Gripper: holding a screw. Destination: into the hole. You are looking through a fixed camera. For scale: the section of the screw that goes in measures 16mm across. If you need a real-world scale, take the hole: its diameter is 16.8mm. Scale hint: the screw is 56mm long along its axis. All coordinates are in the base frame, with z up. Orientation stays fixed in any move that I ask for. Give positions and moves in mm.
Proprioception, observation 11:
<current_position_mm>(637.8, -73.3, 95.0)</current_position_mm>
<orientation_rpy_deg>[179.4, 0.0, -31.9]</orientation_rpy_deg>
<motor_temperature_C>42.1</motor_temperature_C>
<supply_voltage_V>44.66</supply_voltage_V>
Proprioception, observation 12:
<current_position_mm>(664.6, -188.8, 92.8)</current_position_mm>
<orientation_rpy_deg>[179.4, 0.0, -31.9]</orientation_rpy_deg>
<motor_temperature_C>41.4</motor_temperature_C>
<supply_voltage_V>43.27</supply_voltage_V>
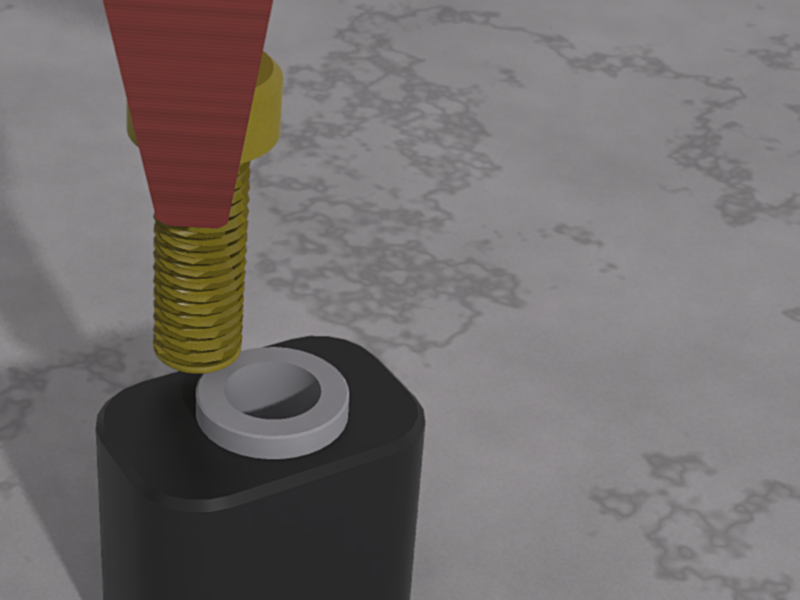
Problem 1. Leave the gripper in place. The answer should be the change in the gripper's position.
(0.0, 0.0, 0.0)
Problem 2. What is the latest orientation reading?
[179.4, 0.0, -31.9]
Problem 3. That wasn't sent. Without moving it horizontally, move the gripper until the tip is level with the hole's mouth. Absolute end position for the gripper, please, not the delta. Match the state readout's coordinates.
(664.6, -188.8, 91.5)
